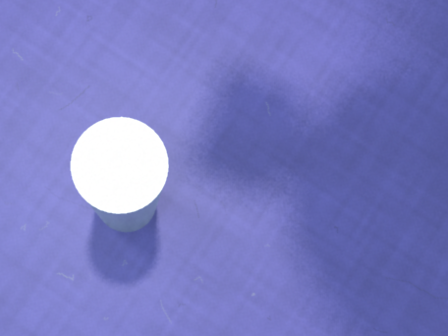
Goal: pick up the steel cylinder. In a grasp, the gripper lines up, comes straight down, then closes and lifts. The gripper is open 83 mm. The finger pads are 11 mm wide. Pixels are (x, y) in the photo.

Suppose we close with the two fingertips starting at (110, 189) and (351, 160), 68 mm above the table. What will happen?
A finger hits the steel cylinder on the way in.
